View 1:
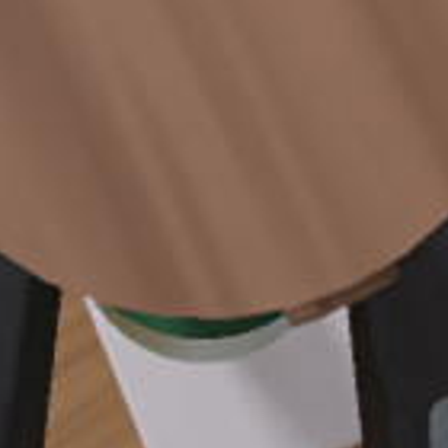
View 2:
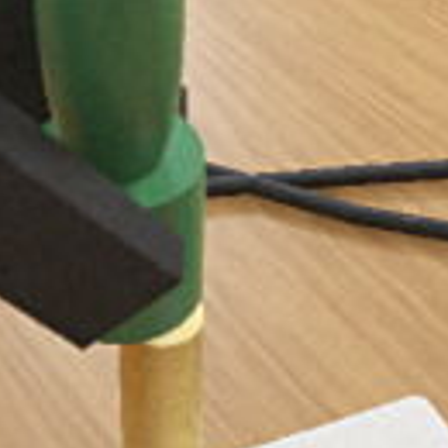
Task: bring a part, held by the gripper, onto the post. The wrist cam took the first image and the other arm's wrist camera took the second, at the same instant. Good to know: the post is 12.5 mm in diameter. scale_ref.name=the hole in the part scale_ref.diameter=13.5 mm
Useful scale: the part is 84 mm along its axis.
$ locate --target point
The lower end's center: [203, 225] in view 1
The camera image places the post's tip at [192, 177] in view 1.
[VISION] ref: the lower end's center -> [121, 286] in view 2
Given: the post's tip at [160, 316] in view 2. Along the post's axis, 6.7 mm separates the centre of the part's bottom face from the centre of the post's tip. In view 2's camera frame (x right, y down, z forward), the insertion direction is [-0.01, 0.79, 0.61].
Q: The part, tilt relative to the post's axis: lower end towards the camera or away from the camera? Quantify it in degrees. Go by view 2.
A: away, 3 deg

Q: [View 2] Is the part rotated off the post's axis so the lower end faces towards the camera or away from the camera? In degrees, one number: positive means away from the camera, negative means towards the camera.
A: 3

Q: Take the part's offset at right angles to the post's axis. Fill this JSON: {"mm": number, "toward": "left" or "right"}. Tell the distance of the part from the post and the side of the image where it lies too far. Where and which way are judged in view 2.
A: {"mm": 5.4, "toward": "left"}

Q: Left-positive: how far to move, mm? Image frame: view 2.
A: -5.4 mm

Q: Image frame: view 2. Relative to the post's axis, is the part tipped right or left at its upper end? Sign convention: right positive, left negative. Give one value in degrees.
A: 0

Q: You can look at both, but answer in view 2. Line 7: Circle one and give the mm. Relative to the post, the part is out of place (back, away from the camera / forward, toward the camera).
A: Forward, toward the camera, 1.1 mm
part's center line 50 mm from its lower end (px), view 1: [203, 112]
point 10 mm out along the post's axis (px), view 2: [159, 262]
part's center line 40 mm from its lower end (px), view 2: [112, 50]
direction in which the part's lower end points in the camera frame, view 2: [-0.01, 0.76, 0.65]
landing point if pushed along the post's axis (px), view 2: [123, 322]
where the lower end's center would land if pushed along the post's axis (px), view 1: [207, 236]
